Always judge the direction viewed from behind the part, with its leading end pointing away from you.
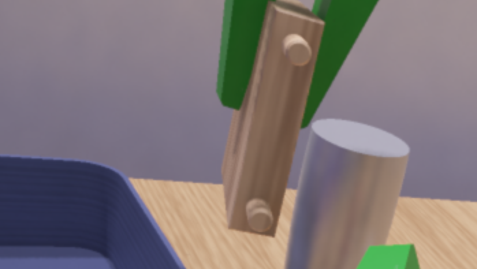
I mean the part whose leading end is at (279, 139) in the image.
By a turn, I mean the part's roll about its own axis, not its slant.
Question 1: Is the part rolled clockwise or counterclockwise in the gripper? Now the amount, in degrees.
4° clockwise

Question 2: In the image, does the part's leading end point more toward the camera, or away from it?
toward
